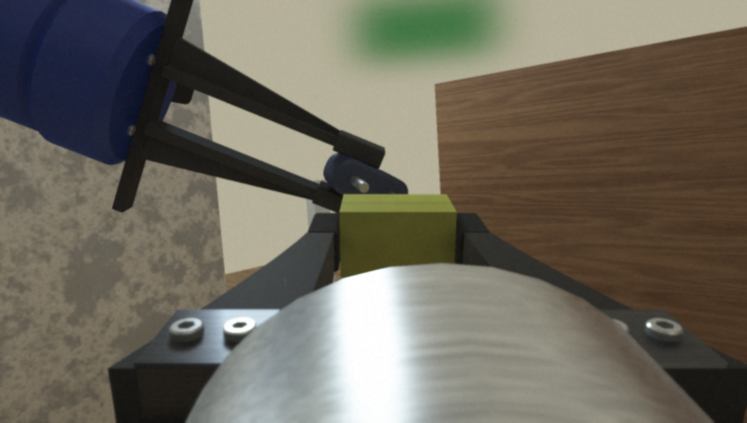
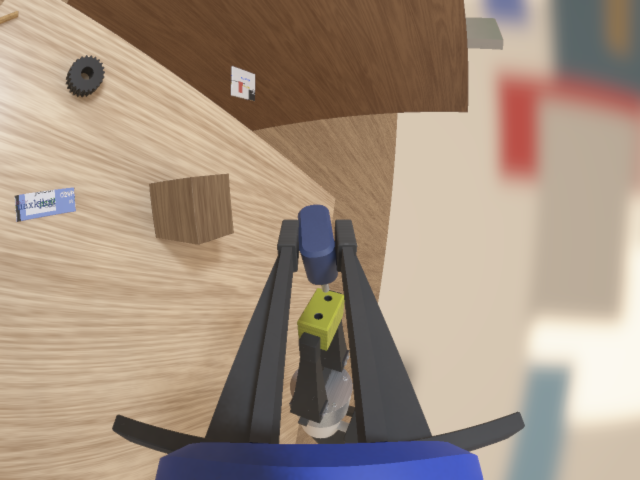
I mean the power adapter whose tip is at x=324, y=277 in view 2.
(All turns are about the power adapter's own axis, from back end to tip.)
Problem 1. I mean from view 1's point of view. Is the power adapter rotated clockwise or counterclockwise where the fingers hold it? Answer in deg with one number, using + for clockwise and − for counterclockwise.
+4.4
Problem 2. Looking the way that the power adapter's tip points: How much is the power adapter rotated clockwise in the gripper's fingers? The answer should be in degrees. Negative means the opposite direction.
-4.4
